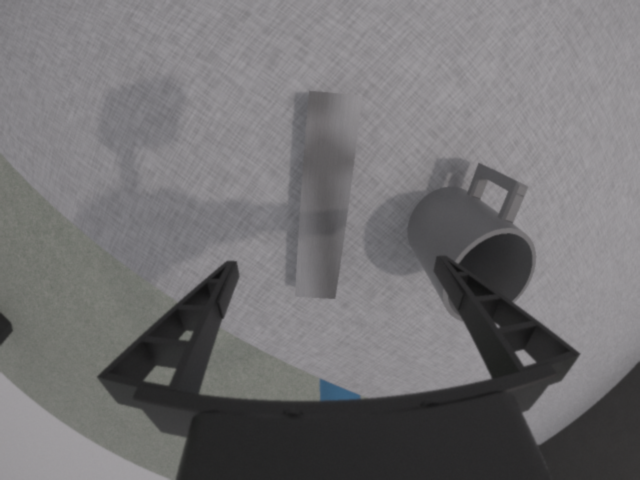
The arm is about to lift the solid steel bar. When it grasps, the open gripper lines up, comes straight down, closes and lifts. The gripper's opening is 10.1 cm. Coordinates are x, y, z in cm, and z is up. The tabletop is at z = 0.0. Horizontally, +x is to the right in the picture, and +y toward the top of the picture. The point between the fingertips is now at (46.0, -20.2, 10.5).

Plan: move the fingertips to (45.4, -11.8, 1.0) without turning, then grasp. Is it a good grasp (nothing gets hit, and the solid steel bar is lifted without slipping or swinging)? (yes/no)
no

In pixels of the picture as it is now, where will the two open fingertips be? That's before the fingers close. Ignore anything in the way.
(253, 96) and (391, 95)

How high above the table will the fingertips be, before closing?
1.0 cm

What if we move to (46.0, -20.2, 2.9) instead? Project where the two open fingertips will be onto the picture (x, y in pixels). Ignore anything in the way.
(262, 212) and (398, 210)

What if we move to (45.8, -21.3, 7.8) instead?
(248, 260) and (413, 256)
